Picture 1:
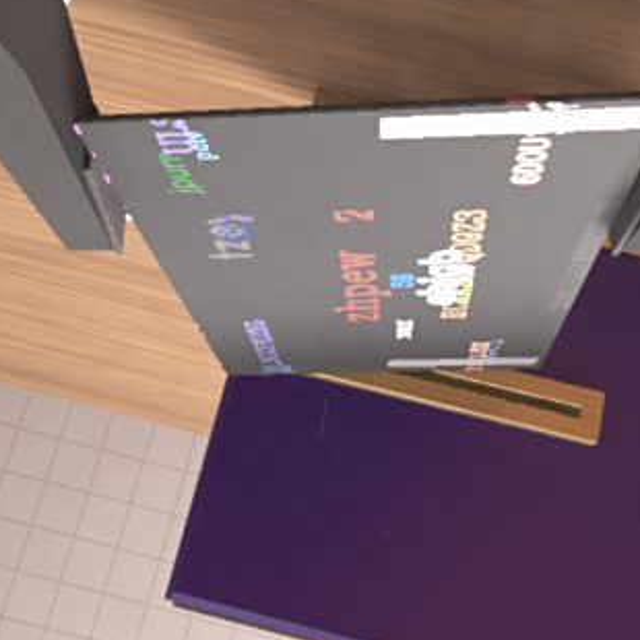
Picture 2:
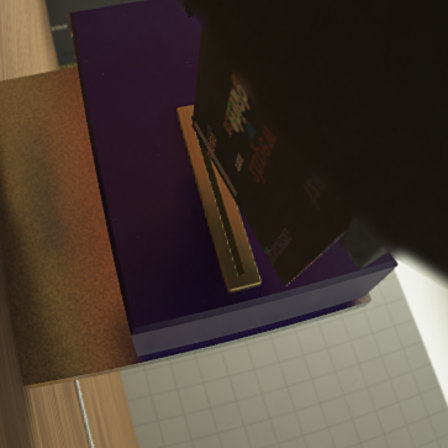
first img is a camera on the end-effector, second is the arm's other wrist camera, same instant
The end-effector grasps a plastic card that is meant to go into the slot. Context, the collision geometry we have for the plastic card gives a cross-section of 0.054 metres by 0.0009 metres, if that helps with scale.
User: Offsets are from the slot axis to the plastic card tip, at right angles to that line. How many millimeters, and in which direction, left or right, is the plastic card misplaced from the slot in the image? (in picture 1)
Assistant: 10 mm, left
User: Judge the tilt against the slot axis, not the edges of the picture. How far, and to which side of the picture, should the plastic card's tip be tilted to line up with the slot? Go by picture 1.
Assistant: 6° to the left
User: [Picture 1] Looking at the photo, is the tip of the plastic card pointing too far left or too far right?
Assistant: It's pointing too far right.
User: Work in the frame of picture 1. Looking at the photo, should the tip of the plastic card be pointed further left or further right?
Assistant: It should be pointed further left.
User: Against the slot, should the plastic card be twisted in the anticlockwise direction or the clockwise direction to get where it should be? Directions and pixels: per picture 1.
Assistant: clockwise
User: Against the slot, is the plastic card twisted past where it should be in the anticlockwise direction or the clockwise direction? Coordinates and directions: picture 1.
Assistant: anticlockwise
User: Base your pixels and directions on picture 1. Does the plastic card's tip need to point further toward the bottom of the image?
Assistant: No
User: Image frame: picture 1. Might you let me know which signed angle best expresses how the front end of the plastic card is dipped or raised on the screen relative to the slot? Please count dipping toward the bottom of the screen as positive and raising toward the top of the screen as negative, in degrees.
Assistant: +3°
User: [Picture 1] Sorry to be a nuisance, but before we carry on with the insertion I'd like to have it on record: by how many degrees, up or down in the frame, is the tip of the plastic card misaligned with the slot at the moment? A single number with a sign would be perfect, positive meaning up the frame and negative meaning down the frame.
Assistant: -3°
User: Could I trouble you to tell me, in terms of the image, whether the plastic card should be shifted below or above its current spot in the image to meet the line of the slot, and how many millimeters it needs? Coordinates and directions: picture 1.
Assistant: Above, 1 mm
